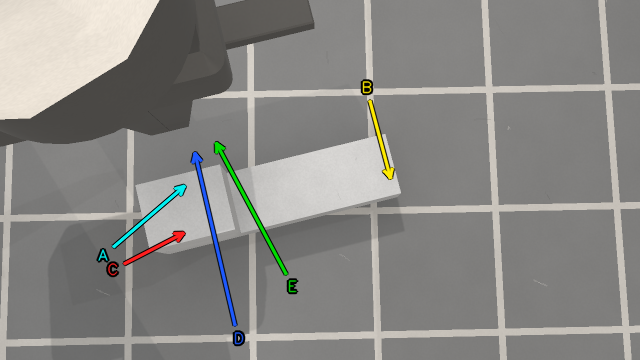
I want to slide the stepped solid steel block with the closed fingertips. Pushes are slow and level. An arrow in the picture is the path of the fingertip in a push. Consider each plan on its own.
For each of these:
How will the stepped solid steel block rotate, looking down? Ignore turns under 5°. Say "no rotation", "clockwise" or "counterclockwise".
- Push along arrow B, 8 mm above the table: clockwise
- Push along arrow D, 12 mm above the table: clockwise
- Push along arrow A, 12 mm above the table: clockwise
